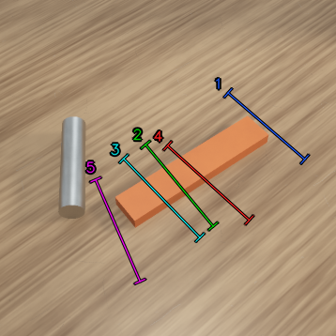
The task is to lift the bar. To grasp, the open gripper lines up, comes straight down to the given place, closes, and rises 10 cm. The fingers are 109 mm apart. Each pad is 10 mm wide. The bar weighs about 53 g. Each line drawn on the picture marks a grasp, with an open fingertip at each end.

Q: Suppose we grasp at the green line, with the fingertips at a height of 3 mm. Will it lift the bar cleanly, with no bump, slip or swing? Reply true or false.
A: true
